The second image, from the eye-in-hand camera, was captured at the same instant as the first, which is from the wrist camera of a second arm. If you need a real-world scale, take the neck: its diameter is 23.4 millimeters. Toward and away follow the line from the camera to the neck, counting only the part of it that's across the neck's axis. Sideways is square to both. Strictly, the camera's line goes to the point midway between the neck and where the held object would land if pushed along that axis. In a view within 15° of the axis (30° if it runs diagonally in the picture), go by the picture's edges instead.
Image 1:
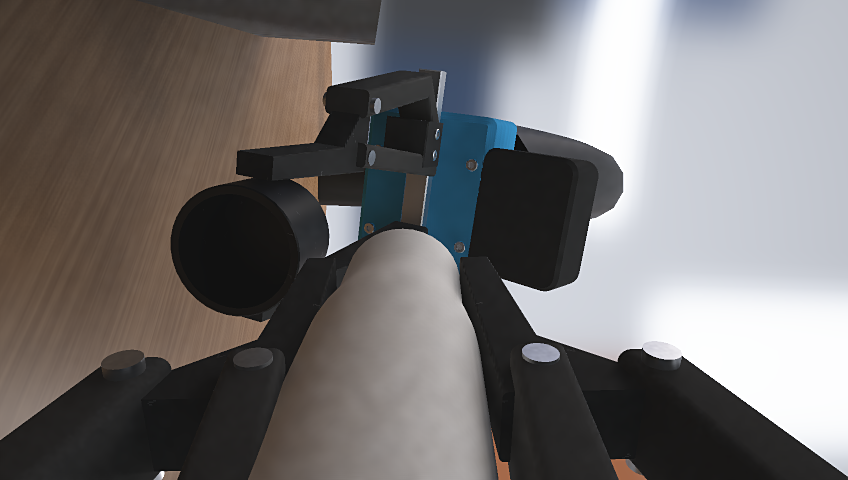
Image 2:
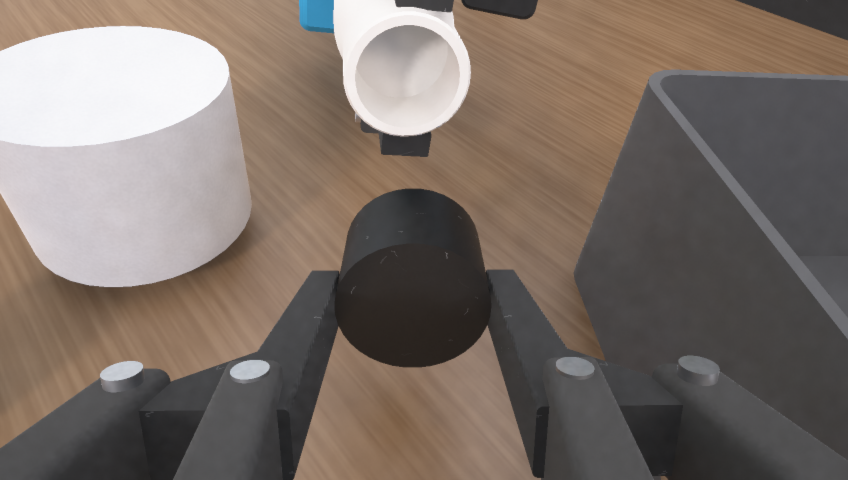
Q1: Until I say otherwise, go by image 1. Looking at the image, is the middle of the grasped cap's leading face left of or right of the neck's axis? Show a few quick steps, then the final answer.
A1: Leading end at x=233, y=252, neck at x=403, y=281
Gap along the axis ≈ 3.4 mm
Pushed straight on, it lands at x=228, y=257
Its miss has a component of 164.2 px left
Scale that way ≈ 4.9 px/mm
Offset = 164.2 / 4.9 = 33.5 mm
So: left
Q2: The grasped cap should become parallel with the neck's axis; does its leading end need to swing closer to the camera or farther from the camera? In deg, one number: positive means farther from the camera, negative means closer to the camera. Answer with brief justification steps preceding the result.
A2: Leading end at x=233, y=252
20 mm back along its center line: x=270, y=234
If it were straight, that would be at x=262, y=225
The difference has a component of 3.8 px farther from the camera
At about 3.75 px/mm, that's 3.8 / 3.75 = 1.0 mm
Its rear end leans asin(1.0 / 20) = 3° that way, so its leading end points closer to the camera
So: 3
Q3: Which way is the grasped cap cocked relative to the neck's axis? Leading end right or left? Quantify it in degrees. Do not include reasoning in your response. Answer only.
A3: 8 degrees left
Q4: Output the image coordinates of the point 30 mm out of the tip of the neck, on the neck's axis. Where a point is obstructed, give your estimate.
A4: x=409, y=237
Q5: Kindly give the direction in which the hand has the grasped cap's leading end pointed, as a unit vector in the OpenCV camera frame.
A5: [-0.12, 0.20, -0.97]
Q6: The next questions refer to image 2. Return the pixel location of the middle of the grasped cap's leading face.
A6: x=412, y=247
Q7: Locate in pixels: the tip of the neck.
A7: x=408, y=79
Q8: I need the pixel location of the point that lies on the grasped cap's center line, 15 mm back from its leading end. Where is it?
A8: x=413, y=288
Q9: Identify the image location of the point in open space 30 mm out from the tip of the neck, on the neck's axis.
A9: x=429, y=160
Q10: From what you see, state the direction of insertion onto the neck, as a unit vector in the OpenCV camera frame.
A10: [-0.12, -0.61, 0.79]
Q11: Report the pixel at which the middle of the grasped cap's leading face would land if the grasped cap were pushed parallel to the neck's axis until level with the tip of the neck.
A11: x=411, y=238
